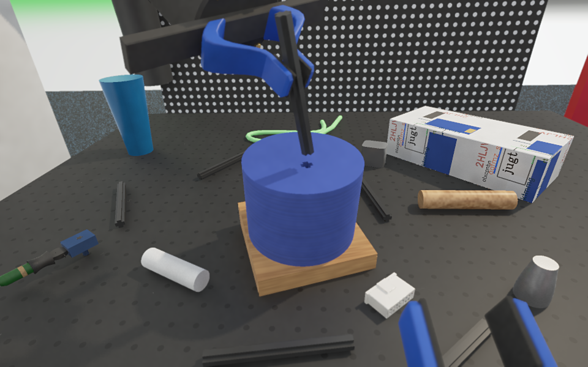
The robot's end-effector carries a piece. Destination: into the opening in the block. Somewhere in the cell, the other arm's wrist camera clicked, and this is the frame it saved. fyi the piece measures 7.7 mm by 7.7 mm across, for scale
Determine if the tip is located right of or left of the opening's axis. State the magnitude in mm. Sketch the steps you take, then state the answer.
Tip at (307, 151), opening at (306, 164)
Gap along the axis ≈ 10.4 mm
Pushed straight in, it lands at (307, 165)
Its miss has a component of 0.6 px right
Scale that way ≈ 1.53 px/mm
Offset = 0.6 / 1.53 = 0.4 mm
So: 0.4 mm right

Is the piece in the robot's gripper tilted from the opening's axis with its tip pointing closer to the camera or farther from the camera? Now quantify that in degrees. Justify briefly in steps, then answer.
If it were straight, the piece would be seen about 61° from end-on
It's seen about 52° from end-on
Its rear end leans 61 - 52 = 9° closer to the camera, so its tip points farther from the camera
So: 9° farther

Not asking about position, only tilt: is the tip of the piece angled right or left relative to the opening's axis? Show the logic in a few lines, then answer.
Tip at (307, 151)
50 mm back along its center line: (294, 78)
If it were straight, that would be at (310, 71)
The difference has a component of 15.4 px left
At about 1.86 px/mm, that's 15.4 / 1.86 = 8.3 mm
Its rear end leans asin(8.3 / 50) = 10° that way, so its tip points right
So: Right

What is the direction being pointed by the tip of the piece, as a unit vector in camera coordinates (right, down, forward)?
[0.17, 0.71, 0.68]

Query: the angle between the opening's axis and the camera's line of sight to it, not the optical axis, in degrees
59
